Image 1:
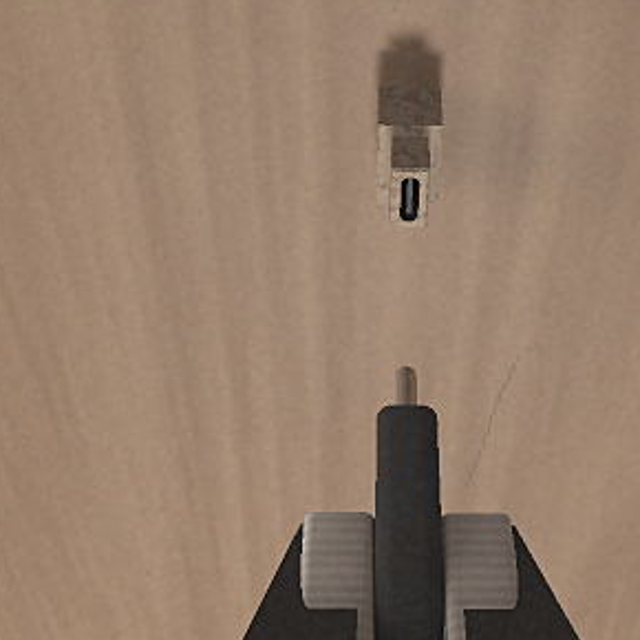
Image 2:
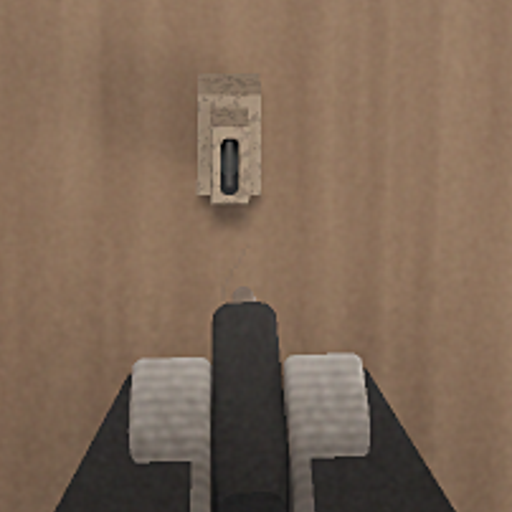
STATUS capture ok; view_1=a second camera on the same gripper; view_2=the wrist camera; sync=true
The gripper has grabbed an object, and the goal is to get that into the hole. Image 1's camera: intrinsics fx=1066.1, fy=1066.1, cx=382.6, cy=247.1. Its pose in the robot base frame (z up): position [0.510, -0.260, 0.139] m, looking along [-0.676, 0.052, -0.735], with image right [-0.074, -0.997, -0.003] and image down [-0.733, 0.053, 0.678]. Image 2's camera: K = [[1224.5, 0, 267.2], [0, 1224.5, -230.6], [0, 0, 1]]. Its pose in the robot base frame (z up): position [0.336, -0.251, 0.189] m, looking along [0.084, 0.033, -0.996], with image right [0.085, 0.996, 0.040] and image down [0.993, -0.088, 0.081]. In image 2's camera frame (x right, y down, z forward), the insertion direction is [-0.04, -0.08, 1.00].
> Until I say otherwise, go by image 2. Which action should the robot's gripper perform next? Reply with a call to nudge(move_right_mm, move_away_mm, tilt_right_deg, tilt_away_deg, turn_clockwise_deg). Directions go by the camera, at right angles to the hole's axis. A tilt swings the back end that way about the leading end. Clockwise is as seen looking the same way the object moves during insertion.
nudge(-1.1, -2.3, 0, 1, 1)

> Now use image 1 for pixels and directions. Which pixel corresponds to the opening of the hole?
[409, 199]

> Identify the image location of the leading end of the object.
[405, 387]

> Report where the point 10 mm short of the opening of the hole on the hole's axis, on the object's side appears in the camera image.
[410, 245]

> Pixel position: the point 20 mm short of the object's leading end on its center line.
[407, 533]

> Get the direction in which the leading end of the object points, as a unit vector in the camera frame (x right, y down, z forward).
[0.00, -0.69, 0.72]

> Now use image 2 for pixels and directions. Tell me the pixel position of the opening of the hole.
[229, 166]

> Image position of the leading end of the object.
[243, 320]

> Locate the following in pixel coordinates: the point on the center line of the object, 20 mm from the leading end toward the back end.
[247, 425]

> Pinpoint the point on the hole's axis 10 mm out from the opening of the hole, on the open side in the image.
[230, 196]

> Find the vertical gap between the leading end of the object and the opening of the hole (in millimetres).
37.9

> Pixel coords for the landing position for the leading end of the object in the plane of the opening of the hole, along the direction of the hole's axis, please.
[237, 182]

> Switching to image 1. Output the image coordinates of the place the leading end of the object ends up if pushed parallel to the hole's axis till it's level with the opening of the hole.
[402, 187]
